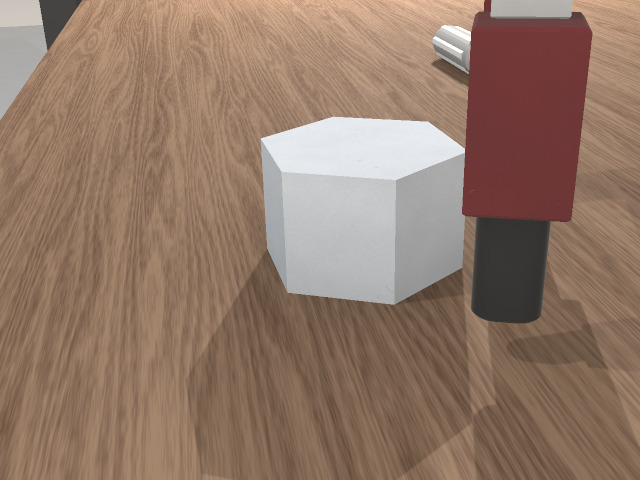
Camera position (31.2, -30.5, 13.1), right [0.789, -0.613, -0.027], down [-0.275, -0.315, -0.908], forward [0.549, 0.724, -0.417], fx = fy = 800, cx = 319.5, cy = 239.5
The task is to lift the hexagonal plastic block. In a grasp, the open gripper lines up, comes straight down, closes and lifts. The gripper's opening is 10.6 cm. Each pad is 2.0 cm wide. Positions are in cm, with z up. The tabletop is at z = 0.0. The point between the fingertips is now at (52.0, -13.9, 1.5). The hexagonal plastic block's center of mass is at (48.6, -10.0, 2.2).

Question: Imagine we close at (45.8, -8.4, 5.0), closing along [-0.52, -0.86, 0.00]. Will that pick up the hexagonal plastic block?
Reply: No.
